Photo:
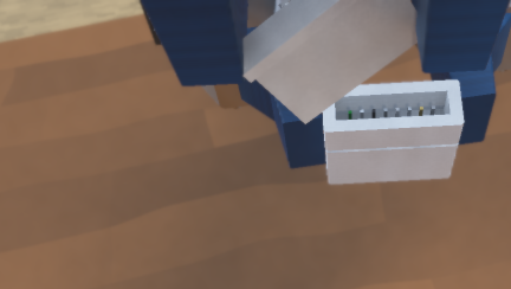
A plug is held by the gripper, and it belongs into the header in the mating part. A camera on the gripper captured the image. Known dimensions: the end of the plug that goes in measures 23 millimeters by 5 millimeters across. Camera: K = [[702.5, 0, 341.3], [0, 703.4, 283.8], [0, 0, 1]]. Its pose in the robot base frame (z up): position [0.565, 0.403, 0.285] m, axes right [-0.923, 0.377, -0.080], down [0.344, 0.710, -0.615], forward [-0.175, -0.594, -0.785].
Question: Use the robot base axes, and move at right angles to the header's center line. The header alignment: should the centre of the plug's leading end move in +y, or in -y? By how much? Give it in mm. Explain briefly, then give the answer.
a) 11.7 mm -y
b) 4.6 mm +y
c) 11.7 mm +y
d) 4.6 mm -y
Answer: Move right ≈ 5.8 mm, along [-0.90, 0.43, -0.08]
Move away from the camera ≈ 16.9 mm, along [-0.44, -0.84, 0.32]
y: 5.8 × 0.43 + 16.9 × -0.84 = -11.7 mm
So: a
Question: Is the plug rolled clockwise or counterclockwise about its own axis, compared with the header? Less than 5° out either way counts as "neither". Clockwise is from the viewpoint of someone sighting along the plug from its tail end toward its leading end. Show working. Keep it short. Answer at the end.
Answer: Across its leading end, its midline runs from [300, 113] to [423, 23]
Matched to the header, that would run from [295, 92] to [431, 45]
So it's rolled about 21° counterclockwise
So: counterclockwise
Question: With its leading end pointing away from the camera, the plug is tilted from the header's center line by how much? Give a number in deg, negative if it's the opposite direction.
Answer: 4
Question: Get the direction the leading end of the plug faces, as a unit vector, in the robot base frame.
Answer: [-0.48, -0.15, -0.86]
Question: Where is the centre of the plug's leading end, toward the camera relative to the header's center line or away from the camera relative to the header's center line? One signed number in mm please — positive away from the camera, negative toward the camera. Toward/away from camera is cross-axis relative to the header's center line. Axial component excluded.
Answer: -16.9
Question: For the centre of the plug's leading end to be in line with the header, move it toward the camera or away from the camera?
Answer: away
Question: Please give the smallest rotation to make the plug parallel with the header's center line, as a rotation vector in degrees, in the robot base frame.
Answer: [-8, -23, 8]
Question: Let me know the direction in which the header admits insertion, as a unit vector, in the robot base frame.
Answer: [-0.07, -0.32, -0.94]
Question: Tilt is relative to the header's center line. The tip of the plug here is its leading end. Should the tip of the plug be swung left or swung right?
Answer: It should be swung left.
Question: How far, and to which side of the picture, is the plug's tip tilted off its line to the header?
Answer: 26° to the right
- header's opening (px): [392, 105]
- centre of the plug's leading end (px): [360, 69]
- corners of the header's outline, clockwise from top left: [334, 96], [447, 90], [450, 114], [335, 120]
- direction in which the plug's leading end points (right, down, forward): [0.45, 0.25, 0.85]
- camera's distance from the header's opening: 15.1 cm
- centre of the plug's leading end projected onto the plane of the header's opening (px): [359, 177]
